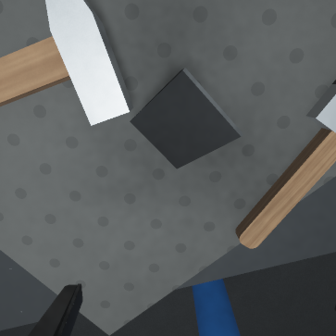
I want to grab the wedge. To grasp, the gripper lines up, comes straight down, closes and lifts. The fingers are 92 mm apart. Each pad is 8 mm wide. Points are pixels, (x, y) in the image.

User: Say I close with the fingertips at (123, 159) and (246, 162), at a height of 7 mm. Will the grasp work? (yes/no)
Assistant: no
